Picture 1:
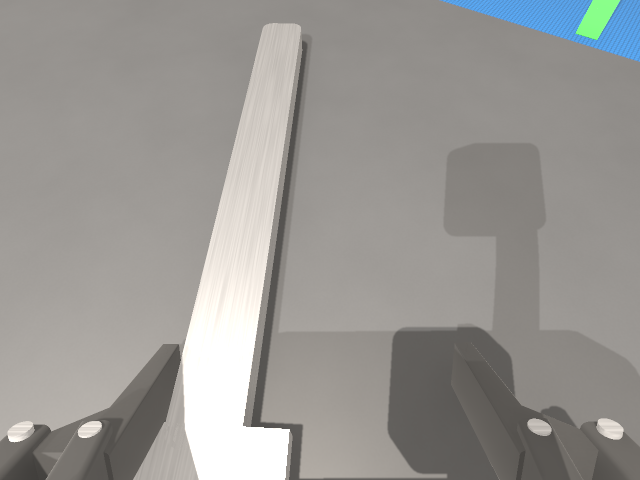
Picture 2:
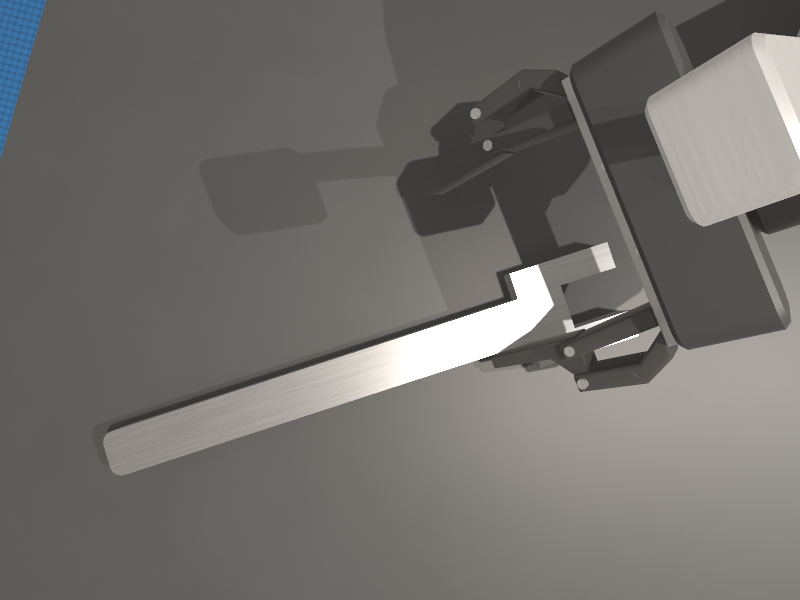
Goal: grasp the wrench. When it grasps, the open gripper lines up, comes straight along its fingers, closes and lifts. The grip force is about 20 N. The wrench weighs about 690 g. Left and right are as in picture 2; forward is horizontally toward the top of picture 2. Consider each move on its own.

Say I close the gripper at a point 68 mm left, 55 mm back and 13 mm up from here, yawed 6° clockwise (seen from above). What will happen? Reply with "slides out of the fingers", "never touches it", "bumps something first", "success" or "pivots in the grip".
never touches it

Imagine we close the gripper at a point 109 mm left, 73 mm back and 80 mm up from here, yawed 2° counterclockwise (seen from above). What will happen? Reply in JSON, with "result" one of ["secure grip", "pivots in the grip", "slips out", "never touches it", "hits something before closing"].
{"result": "never touches it"}

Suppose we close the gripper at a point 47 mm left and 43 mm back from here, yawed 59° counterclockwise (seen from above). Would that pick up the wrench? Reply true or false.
false

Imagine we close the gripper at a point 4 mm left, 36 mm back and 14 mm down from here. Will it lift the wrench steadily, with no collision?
No
